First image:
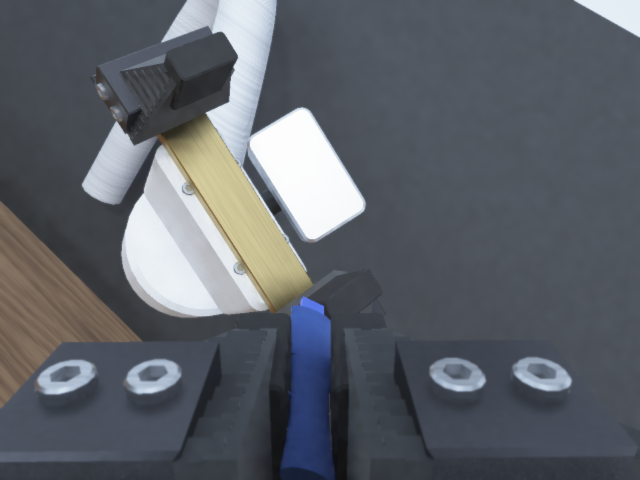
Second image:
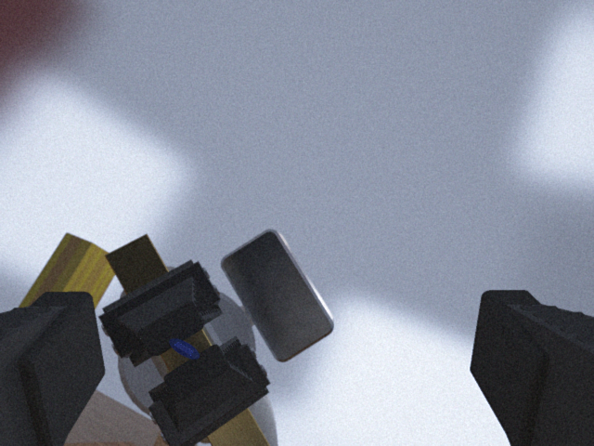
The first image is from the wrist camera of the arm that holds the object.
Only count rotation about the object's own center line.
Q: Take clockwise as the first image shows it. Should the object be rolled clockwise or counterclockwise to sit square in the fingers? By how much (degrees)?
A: Counterclockwise, 28°

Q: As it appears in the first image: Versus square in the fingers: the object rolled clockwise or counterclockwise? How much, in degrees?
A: Clockwise, 28°

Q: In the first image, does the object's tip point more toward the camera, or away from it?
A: Away
